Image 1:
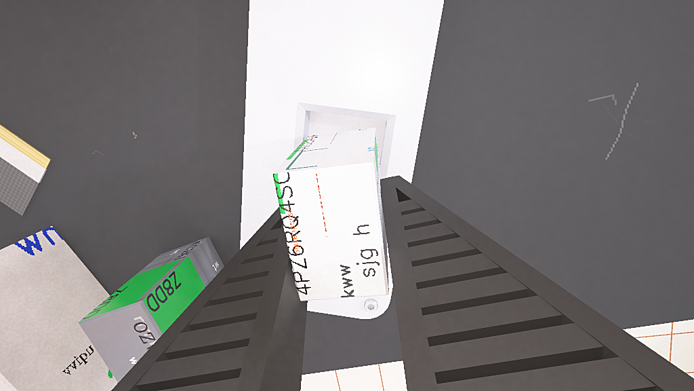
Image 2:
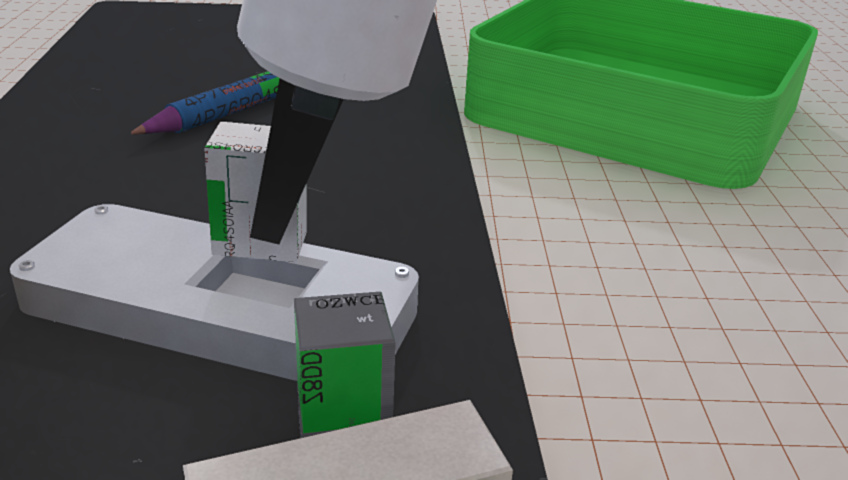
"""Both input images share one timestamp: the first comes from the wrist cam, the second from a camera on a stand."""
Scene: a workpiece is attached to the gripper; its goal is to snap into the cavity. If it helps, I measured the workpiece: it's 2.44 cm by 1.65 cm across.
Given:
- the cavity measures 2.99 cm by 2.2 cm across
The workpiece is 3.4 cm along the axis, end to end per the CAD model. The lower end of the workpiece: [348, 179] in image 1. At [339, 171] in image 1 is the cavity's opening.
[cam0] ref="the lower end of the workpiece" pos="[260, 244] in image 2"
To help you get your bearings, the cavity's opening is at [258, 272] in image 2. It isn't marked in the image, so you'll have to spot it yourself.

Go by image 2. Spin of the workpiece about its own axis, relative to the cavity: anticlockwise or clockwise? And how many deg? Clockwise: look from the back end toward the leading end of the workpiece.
anticlockwise, 15°
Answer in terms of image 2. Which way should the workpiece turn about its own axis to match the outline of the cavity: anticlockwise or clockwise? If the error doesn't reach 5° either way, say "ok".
clockwise
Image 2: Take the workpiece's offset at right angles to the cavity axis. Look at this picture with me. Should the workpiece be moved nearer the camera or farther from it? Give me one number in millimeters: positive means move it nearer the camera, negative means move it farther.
+3 mm
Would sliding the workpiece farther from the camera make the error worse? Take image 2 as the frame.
Yes
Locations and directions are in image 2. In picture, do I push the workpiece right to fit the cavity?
No
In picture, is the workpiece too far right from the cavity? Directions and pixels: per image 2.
Yes
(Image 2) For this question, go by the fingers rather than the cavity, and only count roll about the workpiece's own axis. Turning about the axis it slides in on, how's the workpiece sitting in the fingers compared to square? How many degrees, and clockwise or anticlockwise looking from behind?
7 degrees clockwise
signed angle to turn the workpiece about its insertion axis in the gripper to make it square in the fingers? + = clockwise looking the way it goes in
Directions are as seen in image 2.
-7°
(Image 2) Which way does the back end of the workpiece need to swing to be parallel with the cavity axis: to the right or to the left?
left
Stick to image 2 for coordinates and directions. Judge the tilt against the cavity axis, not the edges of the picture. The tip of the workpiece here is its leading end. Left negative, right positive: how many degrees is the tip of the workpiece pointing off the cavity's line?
-2°
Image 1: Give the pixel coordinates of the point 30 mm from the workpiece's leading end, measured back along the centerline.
[335, 227]
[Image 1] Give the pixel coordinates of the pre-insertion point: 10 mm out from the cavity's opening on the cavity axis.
[335, 180]
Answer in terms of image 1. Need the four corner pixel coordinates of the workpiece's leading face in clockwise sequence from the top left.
[310, 137], [373, 129], [383, 218], [325, 224]
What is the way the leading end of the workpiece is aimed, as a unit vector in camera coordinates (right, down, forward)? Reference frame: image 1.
[0.08, -0.33, 0.94]
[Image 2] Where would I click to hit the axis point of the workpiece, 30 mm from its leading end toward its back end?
[257, 152]
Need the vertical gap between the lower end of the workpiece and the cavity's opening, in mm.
8 mm
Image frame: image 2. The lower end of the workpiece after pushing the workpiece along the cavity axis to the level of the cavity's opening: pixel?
[261, 266]
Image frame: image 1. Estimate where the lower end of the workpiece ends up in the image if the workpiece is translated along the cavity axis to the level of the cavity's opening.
[350, 171]
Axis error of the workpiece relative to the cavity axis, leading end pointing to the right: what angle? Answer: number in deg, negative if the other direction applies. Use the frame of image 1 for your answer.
0
